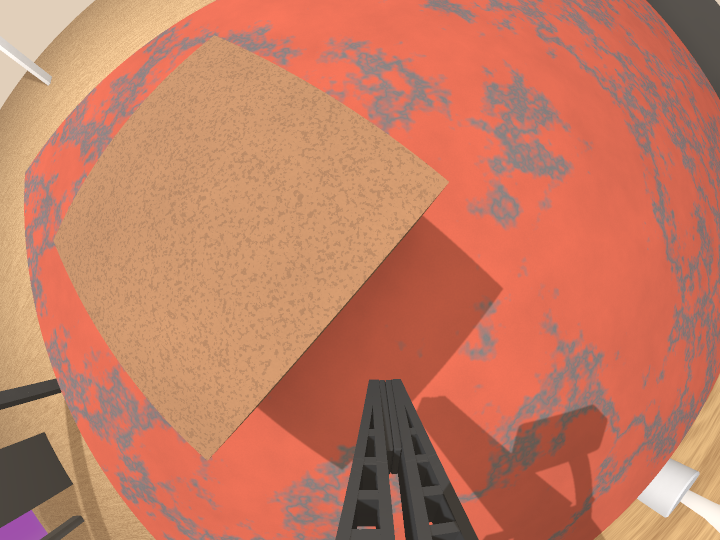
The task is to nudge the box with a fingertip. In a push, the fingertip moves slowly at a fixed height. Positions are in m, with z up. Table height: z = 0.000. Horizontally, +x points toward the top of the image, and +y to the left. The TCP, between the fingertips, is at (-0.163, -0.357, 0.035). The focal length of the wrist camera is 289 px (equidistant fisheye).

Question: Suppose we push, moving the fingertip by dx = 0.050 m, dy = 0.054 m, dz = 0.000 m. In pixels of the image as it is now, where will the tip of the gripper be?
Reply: (249, 266)

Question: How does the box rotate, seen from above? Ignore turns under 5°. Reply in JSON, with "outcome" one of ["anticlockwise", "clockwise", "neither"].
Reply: {"outcome": "neither"}
